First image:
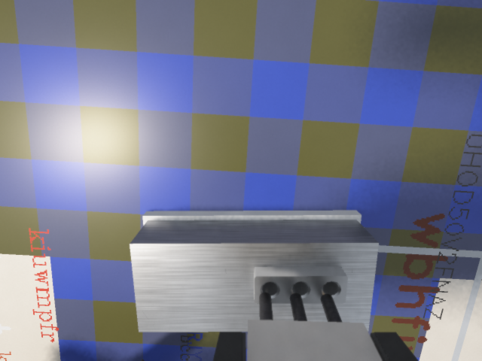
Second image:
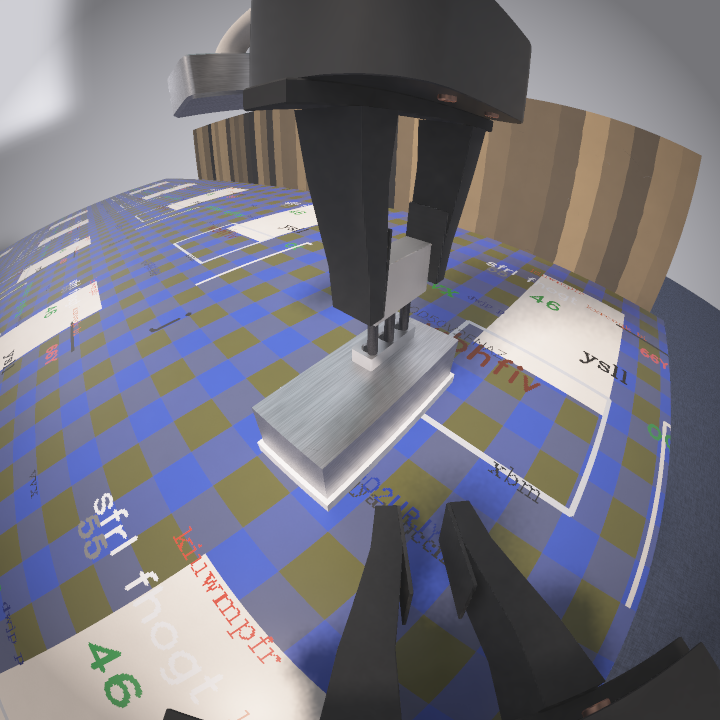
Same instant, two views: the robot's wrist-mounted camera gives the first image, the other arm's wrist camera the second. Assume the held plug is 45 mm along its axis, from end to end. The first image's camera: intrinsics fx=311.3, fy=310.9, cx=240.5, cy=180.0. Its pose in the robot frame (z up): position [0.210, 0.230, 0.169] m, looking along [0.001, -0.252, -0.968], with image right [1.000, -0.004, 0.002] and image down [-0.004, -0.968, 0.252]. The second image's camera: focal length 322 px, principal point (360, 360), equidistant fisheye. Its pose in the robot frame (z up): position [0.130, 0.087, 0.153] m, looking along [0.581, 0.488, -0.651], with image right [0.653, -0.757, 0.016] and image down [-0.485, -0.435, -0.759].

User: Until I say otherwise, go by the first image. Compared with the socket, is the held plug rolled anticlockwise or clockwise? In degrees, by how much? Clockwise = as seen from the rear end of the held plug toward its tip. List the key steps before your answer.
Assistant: Across its tip, its midline runs from (259, 297) to (332, 299)
Matched to the socket, that would run from (259, 297) to (332, 299)
So it's rolled about 0°
=> 0°

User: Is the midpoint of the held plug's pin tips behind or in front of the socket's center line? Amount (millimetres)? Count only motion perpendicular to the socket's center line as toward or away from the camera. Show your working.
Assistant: The first image: tip at (295, 298), socket at (300, 290)
The second image: tip at (388, 339), socket at (385, 336)
Let g be the gap along the axis, d the offset away from the first image's camera, and s the offset to the right in the first image
s ≈ -2.8 mm
In the first image it looks 2.4 mm out along the axis: 0.58 g + 0.82 d + 0.01 s = 2.4
In the second image it looks -1.4 mm out along the axis: 0.81 g - 0.18 d + 0.56 s = -1.4
Solving: g = 0.7 mm, d = 2.4 mm
=> 2.4 mm behind

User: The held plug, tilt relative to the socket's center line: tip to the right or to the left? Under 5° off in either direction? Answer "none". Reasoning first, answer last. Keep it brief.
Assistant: Tip at (295, 298)
20 mm back along its center line: (303, 335)
If it were straight, that would be at (306, 335)
The difference has a component of 2.3 px to the left
At about 3.03 px/mm, that's 2.3 / 3.03 = 0.8 mm
Its rear end leans asin(0.8 / 20) = 2° that way, so its tip points to the right
=> none
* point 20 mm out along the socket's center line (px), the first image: (312, 325)
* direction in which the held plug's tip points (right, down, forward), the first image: [0.04, -0.25, 0.97]
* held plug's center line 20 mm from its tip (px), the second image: (390, 303)
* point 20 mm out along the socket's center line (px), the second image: (388, 300)
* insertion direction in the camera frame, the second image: [-0.02, 0.76, 0.65]
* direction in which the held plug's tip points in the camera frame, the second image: [0.01, 0.74, 0.67]
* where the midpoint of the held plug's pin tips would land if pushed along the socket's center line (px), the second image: (388, 340)
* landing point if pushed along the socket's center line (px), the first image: (295, 297)
